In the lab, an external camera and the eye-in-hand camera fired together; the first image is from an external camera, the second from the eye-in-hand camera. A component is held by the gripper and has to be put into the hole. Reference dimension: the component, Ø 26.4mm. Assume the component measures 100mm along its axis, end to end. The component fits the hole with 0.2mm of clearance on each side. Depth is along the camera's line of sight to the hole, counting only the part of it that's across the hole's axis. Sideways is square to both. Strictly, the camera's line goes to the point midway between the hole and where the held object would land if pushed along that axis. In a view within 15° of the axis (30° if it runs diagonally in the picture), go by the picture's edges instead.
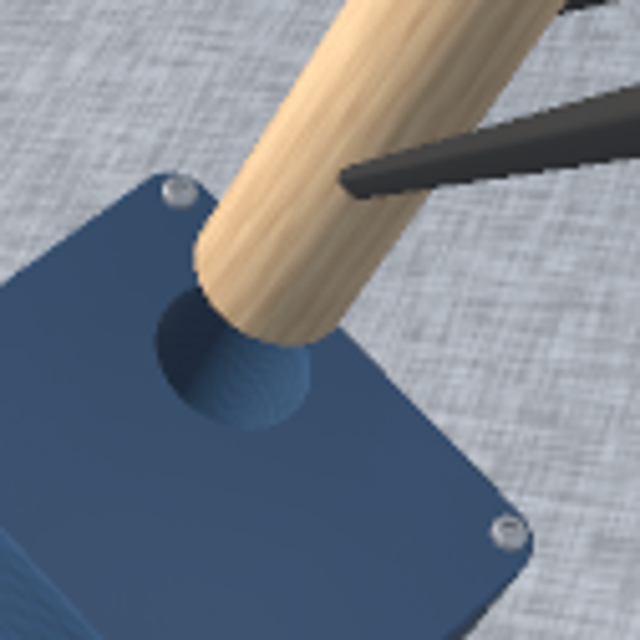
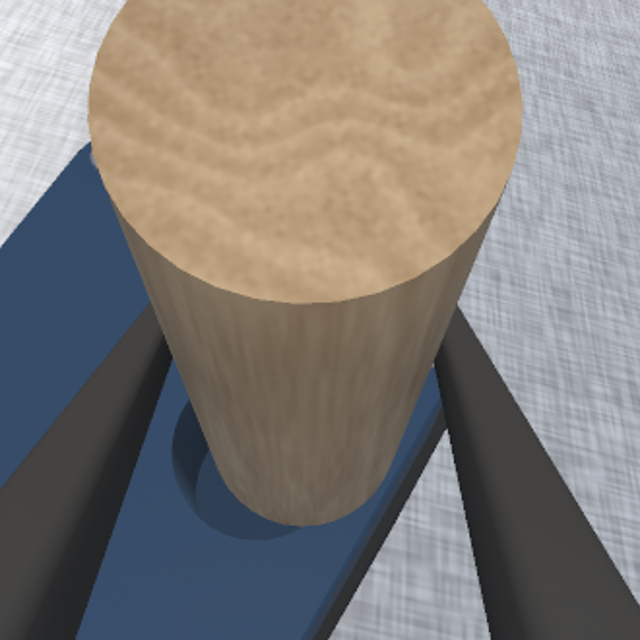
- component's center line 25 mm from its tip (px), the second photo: [304, 385]
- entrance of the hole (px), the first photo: [233, 355]
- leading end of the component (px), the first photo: [272, 273]
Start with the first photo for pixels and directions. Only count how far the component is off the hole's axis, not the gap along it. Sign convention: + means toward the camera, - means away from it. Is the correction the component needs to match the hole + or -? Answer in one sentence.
The correction is +.
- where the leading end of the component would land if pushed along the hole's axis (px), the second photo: [304, 448]
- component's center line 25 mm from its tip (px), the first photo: [329, 188]
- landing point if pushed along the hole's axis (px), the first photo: [241, 321]
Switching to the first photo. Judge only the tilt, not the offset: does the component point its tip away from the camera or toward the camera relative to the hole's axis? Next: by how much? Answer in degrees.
0.8 degrees toward
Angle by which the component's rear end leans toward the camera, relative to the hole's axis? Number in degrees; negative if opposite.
-0.8
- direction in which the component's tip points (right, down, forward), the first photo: [-0.30, 0.62, 0.72]
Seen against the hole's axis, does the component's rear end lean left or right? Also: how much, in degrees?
0.5 degrees right
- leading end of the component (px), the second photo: [303, 427]
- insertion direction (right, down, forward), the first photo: [-0.29, 0.62, 0.73]
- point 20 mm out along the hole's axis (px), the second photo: [252, 418]
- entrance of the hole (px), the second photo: [259, 447]
